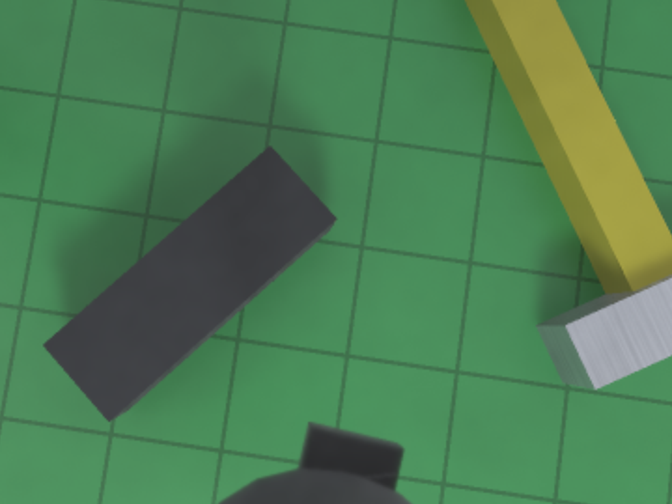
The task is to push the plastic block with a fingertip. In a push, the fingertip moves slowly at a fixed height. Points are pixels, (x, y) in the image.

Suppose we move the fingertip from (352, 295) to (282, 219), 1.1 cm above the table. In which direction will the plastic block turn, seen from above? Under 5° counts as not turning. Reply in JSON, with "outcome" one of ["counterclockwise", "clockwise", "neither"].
{"outcome": "counterclockwise"}
